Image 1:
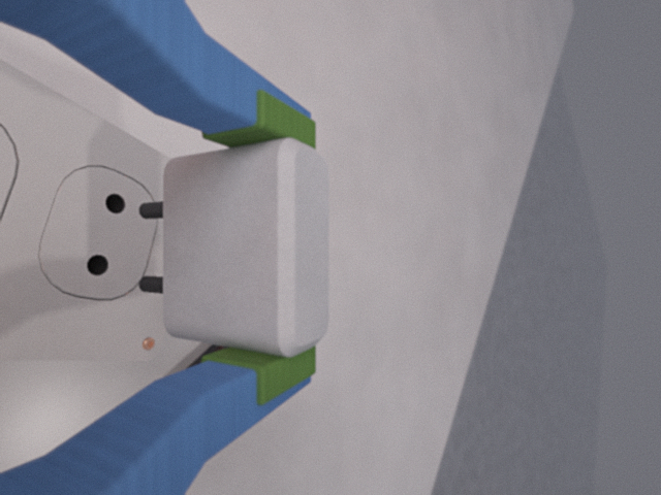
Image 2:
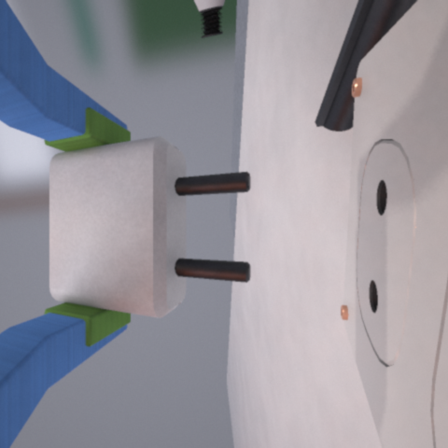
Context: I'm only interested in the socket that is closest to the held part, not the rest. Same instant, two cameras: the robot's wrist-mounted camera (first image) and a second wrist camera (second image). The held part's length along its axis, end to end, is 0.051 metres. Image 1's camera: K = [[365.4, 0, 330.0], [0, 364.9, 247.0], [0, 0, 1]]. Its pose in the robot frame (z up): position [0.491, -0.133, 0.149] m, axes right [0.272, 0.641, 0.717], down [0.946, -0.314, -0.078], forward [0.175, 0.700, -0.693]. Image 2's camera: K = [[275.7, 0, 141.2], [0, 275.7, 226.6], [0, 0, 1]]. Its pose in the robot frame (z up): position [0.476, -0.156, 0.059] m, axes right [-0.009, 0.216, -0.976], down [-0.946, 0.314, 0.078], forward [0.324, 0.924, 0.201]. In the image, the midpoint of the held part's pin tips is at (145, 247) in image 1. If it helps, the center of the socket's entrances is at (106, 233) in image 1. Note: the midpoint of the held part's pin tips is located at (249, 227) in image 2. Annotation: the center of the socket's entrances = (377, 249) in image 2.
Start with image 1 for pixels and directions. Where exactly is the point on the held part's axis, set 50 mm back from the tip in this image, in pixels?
(310, 247)
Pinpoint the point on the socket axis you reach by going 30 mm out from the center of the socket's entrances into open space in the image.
(177, 231)
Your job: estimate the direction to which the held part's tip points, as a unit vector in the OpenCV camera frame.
[-0.88, 0.00, 0.47]
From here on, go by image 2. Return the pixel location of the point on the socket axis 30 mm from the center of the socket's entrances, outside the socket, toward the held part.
(212, 244)
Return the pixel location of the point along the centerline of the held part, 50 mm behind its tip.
(68, 227)
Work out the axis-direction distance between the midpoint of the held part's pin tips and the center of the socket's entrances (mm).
21 mm
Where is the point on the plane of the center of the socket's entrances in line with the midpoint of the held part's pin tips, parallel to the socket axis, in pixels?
(381, 227)
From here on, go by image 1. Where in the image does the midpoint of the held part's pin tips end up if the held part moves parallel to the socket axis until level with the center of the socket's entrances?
(96, 247)
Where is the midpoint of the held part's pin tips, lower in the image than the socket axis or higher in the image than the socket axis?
lower
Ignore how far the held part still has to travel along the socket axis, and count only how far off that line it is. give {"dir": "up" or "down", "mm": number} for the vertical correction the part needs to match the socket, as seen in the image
{"dir": "up", "mm": 4}
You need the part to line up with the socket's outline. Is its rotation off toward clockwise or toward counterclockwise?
It's off toward counterclockwise.
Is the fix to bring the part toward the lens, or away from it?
Away from the lens, 3 mm.
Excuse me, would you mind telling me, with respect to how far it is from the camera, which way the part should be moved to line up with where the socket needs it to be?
Farther from the camera
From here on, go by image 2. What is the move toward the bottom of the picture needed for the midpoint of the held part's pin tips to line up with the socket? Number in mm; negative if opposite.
4
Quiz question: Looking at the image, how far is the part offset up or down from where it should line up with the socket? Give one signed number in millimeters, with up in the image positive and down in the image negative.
+4 mm
